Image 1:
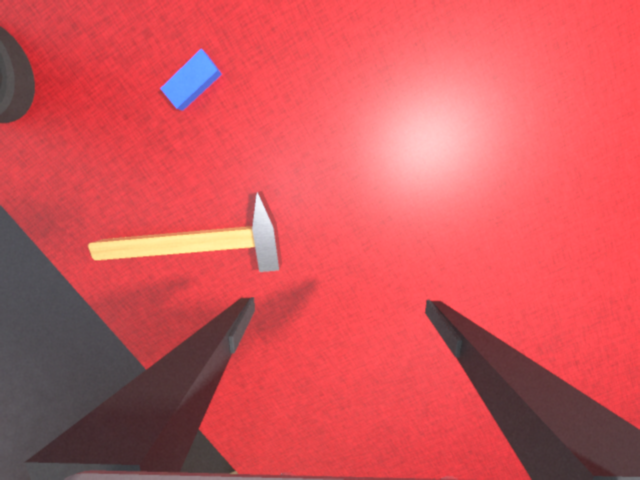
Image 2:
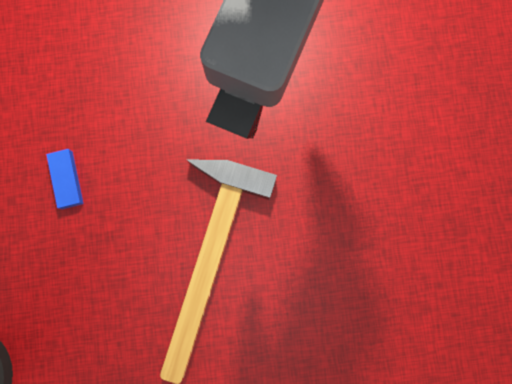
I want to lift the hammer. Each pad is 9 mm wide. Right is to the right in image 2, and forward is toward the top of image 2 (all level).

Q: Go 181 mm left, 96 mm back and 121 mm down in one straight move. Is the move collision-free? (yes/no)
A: yes
